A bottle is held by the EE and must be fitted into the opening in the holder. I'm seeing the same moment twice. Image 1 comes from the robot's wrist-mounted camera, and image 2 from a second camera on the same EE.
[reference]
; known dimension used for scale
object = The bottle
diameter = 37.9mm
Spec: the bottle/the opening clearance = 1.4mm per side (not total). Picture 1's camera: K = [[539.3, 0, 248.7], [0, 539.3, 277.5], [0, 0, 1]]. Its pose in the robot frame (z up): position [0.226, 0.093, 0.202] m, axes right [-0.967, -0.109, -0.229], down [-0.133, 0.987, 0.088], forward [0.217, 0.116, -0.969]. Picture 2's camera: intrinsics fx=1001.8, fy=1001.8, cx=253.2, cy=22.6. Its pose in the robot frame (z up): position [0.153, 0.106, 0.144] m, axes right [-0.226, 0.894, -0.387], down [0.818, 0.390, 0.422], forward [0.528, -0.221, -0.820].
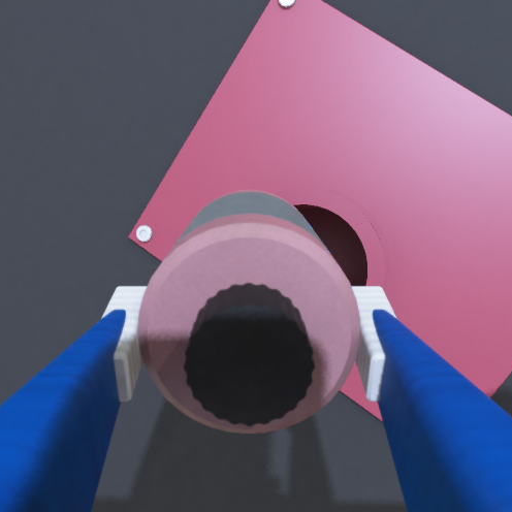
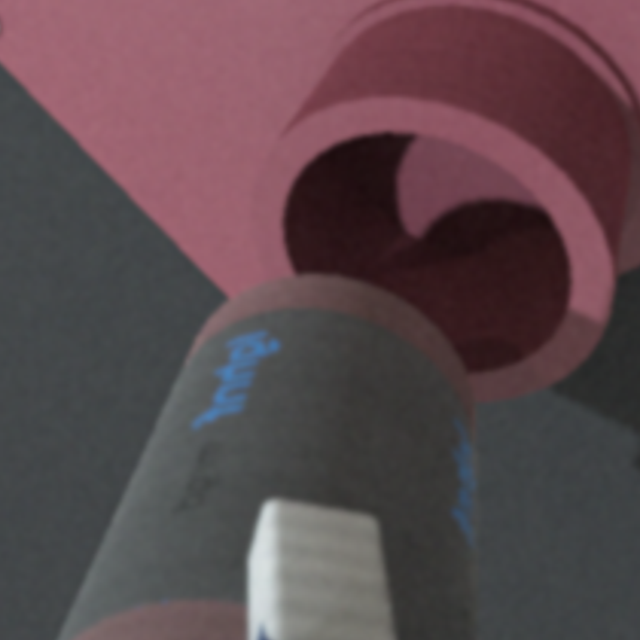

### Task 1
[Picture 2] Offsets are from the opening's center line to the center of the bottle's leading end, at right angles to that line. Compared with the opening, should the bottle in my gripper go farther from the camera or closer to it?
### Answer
It should go closer to the camera.
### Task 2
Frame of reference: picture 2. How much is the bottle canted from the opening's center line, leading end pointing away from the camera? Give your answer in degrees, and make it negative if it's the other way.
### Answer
14.1
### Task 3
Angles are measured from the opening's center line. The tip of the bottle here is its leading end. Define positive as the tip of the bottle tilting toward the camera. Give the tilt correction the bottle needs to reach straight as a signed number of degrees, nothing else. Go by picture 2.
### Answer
14.1
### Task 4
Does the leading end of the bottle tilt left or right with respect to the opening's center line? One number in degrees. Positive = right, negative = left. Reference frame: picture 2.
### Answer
-7.6
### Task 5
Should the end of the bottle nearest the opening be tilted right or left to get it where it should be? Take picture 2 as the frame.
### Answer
right
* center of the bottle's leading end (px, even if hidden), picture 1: [249, 255]
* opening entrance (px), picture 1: [301, 270]
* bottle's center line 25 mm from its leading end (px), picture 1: [249, 277]
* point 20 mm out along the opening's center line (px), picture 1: [291, 275]
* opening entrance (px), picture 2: [419, 258]
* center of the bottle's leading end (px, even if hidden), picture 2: [328, 396]
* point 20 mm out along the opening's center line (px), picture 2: [377, 359]
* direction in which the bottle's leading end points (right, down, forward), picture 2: [0.20, -0.26, 0.95]
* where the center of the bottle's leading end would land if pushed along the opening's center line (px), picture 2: [367, 309]
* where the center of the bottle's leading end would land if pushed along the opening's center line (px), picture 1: [261, 253]
